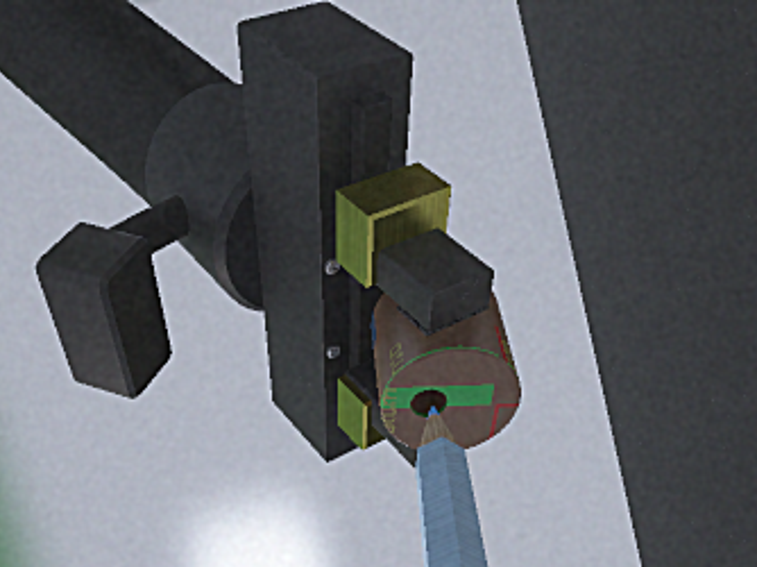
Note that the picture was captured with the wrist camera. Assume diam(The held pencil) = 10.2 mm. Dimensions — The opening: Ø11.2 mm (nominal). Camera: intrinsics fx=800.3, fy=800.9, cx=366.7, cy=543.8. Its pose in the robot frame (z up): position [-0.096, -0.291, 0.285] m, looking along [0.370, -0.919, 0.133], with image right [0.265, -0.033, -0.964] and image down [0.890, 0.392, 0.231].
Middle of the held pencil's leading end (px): (432, 408)
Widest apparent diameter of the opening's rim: 37 px
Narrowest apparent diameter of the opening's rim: 27 px
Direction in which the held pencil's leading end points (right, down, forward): [0.01, -0.57, 0.82]
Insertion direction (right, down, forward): [-0.07, -0.80, 0.60]
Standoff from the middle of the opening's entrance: 53 mm
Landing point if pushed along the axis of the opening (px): (406, 259)
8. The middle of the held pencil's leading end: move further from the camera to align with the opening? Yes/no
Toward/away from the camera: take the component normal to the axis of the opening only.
Yes
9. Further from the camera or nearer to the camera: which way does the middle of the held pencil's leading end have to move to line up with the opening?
Further
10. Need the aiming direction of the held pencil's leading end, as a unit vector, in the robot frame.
[-0.20, -0.98, -0.03]
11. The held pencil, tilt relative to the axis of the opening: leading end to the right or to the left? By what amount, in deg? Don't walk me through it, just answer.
Right, 1°
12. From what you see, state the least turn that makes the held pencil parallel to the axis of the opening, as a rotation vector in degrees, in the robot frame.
[0, 0, -19]
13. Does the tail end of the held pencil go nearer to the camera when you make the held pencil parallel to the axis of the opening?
No
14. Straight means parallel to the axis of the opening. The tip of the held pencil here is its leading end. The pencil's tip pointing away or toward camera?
away
